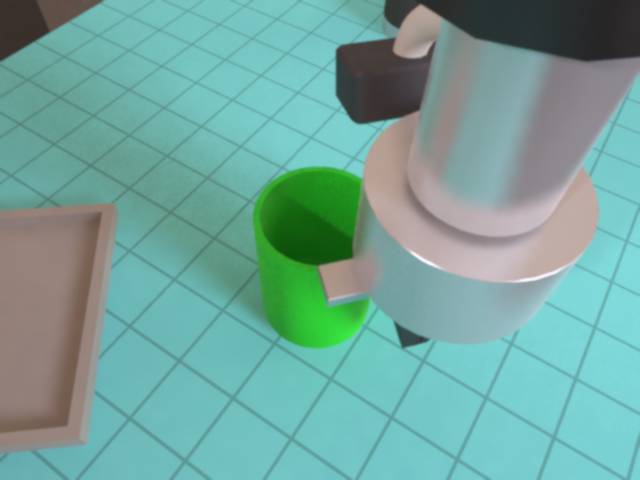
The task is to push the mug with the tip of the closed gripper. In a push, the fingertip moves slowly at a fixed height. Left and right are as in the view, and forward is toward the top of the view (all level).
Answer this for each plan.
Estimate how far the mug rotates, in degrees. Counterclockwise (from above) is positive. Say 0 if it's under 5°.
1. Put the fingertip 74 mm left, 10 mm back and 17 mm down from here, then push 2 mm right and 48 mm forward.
-14
